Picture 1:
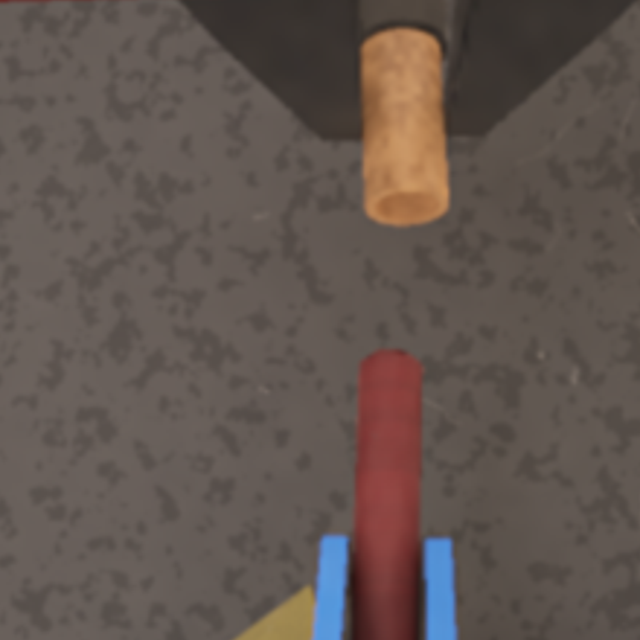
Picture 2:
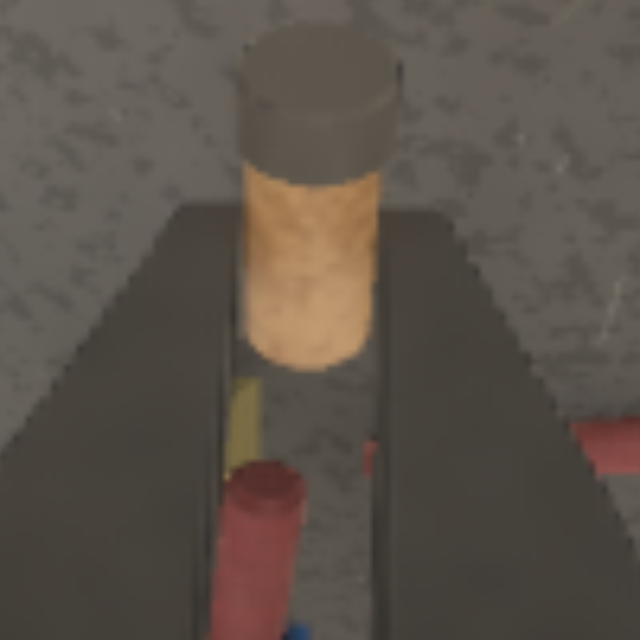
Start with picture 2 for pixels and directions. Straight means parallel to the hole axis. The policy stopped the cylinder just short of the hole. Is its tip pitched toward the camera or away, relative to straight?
Its tip is pitched away from the camera.
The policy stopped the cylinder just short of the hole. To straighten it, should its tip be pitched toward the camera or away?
Its tip should be pitched toward the camera.
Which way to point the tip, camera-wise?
Toward the camera.
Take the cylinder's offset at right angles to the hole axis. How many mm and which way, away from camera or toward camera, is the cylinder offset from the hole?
2.4 mm toward the camera.
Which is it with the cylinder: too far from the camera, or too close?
Too close to the camera, 2.4 mm.
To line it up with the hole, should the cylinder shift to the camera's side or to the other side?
the other side
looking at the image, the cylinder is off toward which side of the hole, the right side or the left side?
the left side
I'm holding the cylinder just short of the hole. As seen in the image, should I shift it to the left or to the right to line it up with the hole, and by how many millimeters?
To the right, 3.9 mm
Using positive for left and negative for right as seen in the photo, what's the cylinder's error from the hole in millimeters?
+3.9 mm
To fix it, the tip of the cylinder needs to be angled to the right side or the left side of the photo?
It needs to be angled to the left side.
